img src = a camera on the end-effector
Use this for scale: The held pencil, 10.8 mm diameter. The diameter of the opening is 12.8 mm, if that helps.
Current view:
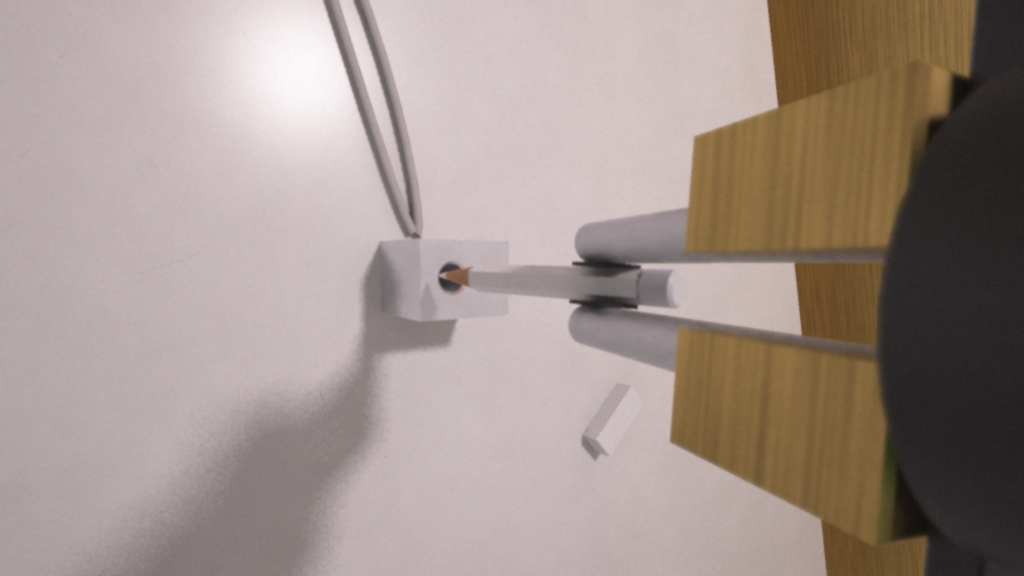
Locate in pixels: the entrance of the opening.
(452, 277)
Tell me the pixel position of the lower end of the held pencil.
(439, 275)
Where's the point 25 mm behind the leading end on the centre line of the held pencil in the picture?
(480, 277)
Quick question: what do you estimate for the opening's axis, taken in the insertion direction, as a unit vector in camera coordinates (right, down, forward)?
[-0.58, -0.06, 0.81]
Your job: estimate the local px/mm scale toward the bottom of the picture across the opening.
2.3
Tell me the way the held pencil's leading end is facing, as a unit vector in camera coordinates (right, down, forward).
[-0.72, -0.05, 0.69]
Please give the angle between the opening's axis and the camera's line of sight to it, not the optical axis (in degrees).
29
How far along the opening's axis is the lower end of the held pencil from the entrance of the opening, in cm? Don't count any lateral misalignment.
0.83 cm
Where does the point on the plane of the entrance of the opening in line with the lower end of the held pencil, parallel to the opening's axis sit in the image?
(430, 274)
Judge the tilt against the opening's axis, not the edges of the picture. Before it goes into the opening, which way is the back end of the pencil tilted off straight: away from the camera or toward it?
The back end is tilted 11° away from the camera.
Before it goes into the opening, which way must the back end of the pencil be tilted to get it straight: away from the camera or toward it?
The back end must be tilted 11° toward the camera.
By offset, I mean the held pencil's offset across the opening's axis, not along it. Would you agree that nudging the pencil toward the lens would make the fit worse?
Yes
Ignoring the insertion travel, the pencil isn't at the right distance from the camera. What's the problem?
It's too close to the camera.
